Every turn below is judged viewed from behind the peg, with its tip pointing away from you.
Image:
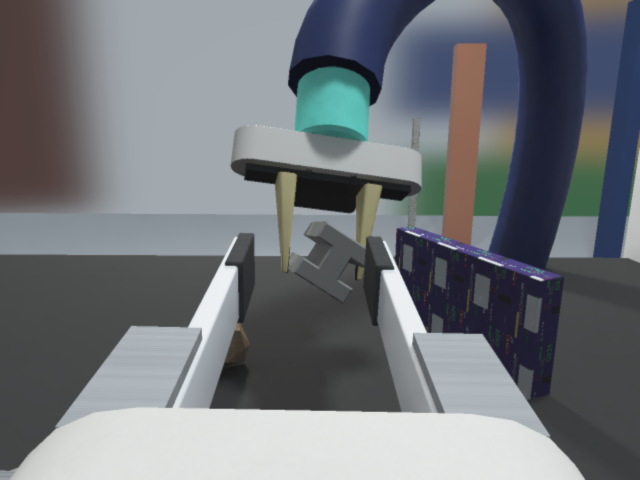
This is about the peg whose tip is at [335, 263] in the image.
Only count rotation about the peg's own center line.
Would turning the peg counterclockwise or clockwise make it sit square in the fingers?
Clockwise
